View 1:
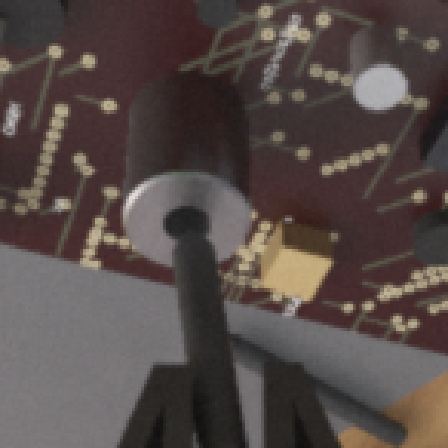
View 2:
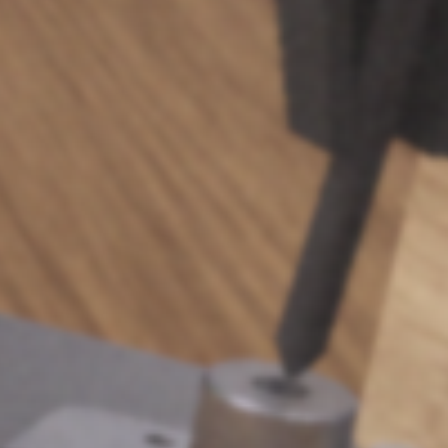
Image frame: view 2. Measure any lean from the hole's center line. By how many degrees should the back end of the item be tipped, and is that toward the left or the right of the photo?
5.8°, toward the left.
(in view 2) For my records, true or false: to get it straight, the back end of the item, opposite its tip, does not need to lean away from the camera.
True
